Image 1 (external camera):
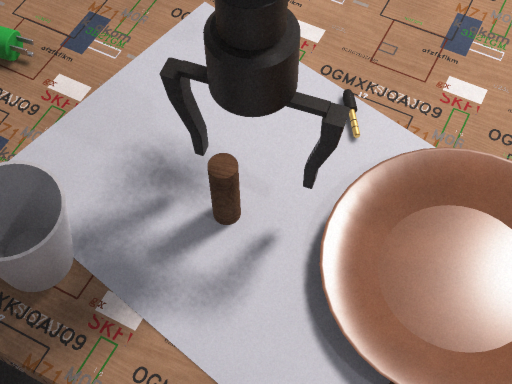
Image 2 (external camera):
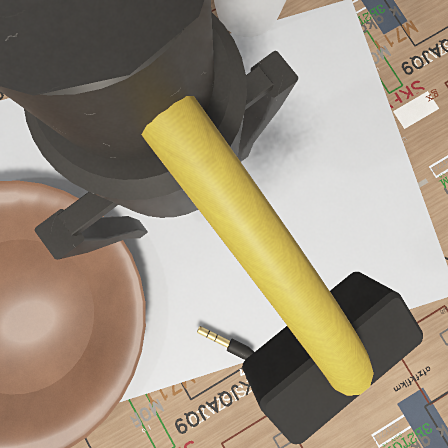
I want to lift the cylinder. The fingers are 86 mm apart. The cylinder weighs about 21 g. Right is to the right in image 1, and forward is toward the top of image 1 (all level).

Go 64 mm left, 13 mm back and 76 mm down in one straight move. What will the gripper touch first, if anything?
The table
